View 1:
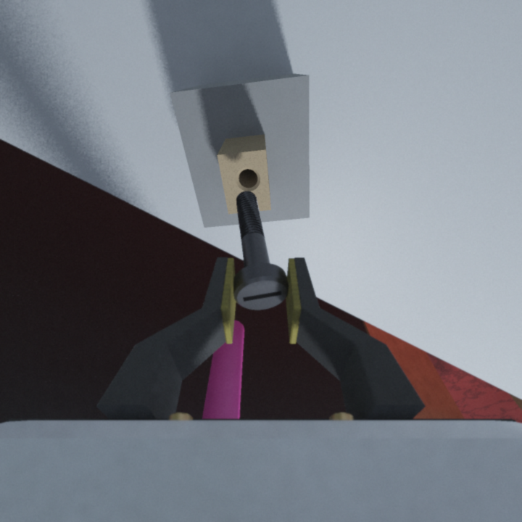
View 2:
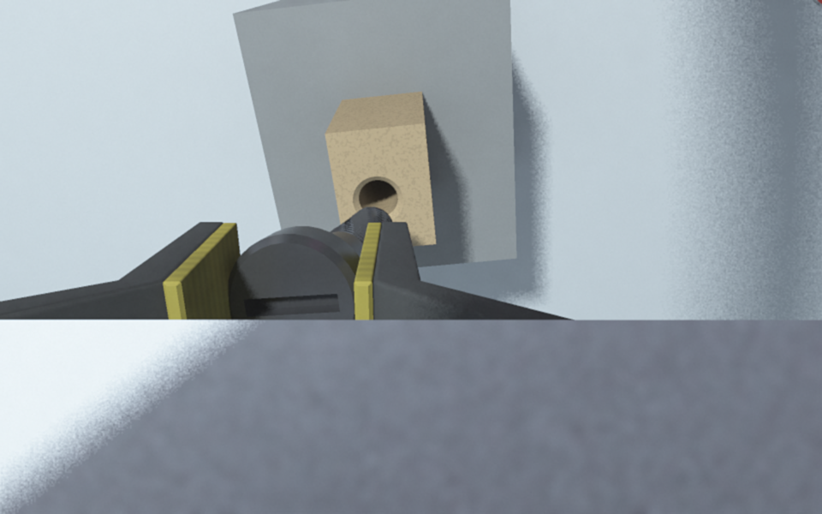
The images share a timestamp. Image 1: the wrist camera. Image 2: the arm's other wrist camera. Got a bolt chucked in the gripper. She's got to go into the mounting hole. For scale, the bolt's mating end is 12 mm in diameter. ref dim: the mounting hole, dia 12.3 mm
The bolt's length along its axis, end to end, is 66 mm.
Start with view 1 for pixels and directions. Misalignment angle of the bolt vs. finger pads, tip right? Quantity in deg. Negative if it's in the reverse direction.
-8
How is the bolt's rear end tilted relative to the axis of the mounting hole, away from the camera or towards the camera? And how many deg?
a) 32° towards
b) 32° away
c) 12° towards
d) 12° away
d
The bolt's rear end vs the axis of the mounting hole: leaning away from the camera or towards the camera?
Away
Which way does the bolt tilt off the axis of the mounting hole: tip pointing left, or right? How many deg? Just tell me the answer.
Left, 9°
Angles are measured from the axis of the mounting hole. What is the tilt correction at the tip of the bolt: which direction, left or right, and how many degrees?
Right, 9°
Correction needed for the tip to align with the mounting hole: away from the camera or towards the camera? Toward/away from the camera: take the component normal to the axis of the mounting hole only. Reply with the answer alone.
Towards
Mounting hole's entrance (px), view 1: [248, 179]
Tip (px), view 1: [246, 199]
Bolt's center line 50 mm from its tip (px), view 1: [257, 266]
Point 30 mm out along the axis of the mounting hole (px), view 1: [245, 197]
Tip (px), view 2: [373, 227]
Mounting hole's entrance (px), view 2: [378, 200]
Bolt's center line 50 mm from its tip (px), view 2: [320, 278]
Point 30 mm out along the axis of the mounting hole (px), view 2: [372, 241]
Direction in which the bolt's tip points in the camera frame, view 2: [0.13, -0.24, 0.96]
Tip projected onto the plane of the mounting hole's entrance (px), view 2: [378, 193]
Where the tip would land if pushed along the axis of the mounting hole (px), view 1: [248, 183]
